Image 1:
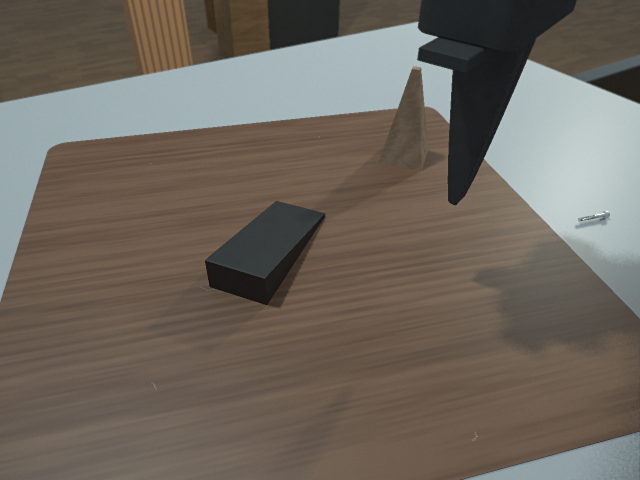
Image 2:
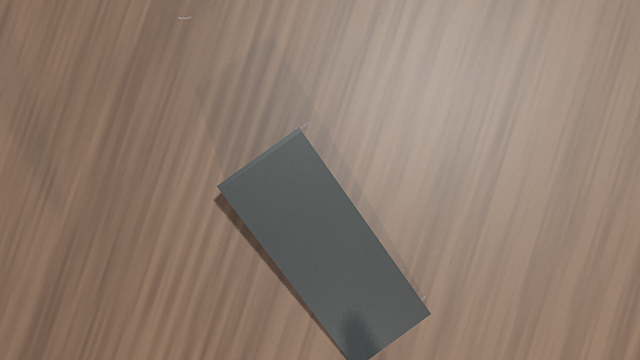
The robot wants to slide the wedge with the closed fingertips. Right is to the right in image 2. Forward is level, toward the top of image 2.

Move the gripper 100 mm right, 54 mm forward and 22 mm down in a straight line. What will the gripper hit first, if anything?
Nothing
